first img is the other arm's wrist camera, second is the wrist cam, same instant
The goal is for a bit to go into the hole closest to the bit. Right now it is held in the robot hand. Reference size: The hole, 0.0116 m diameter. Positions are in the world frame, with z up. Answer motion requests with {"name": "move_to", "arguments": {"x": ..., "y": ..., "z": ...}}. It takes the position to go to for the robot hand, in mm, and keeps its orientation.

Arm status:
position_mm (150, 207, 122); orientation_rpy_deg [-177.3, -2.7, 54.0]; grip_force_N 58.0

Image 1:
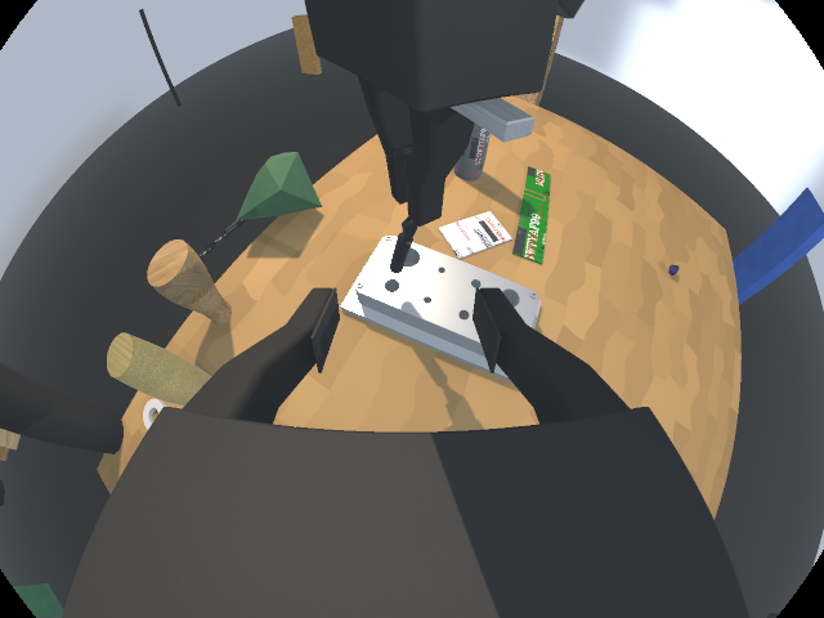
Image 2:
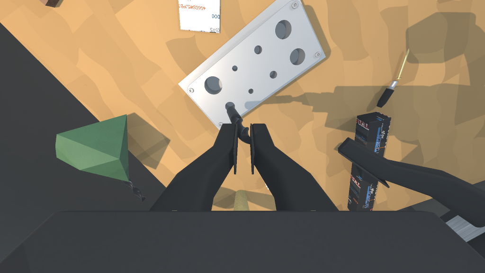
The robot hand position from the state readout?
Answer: (150, 207, 122)
